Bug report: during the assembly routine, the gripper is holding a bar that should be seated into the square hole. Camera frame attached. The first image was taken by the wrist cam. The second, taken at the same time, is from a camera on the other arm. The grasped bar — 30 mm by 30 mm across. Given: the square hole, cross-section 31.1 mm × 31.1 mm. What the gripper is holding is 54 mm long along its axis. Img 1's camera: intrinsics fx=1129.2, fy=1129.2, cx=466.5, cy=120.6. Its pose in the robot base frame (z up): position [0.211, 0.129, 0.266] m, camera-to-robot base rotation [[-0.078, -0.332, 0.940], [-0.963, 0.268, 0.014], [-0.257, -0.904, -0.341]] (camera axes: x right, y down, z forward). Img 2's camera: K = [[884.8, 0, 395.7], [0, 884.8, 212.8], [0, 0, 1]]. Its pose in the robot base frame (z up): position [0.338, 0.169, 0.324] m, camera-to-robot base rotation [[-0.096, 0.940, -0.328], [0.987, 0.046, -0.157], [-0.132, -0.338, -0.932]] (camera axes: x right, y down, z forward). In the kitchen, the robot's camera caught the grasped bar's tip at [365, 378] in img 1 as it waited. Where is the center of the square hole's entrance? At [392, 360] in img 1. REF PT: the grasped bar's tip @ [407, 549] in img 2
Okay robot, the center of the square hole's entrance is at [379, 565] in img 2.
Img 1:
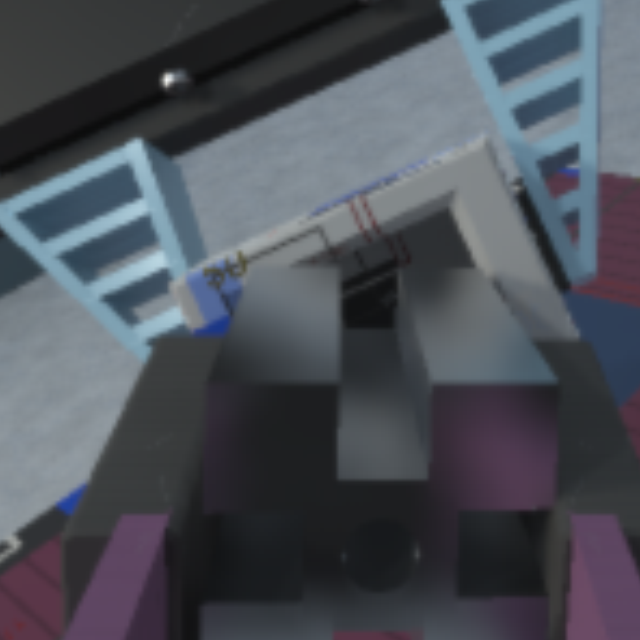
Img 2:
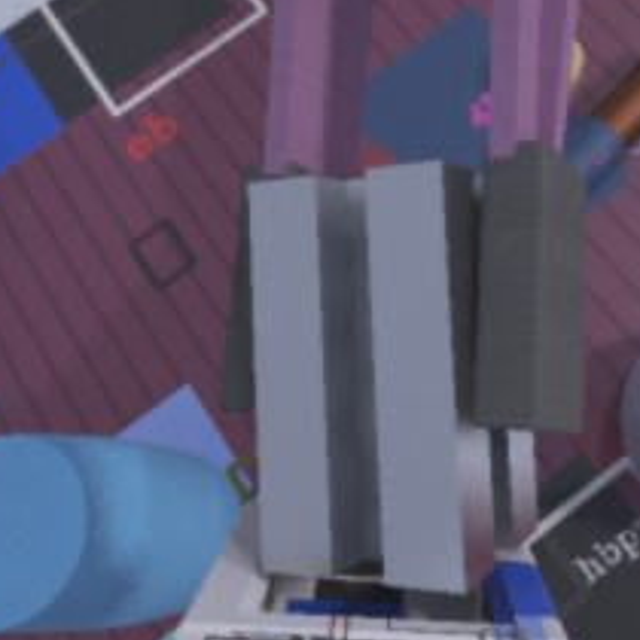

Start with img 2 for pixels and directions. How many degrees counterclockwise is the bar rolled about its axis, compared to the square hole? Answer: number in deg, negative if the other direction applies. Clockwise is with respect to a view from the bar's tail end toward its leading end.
-26.5
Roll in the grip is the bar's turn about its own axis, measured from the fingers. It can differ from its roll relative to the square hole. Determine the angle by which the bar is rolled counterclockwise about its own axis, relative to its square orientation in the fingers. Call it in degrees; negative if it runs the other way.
-0.1
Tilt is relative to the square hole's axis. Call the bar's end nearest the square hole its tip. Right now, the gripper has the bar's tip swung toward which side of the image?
Right
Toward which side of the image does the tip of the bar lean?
Right
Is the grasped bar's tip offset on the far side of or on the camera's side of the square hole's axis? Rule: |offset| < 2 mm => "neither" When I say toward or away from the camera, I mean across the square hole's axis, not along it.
neither
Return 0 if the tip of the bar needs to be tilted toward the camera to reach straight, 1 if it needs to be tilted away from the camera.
1
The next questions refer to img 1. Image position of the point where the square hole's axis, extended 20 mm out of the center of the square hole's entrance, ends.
[380, 402]
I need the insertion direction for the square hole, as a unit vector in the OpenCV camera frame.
[0.01, -0.03, 1.00]
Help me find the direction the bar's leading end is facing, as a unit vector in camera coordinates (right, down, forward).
[-0.11, -0.06, 0.99]
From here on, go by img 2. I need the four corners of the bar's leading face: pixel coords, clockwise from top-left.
[262, 571], [365, 517], [538, 530], [465, 593]
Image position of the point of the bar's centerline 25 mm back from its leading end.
[399, 375]
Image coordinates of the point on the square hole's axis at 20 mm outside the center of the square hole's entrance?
[386, 426]
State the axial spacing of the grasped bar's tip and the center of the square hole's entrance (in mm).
2
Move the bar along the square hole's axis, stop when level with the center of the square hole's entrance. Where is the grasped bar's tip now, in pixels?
[406, 566]
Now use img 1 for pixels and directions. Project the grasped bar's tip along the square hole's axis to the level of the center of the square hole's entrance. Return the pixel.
[366, 374]
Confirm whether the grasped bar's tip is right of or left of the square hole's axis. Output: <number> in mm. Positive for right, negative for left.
-3
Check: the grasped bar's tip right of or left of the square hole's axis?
left
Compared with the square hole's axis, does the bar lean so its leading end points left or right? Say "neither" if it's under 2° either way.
left
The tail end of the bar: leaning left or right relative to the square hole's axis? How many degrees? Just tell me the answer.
6.9° right
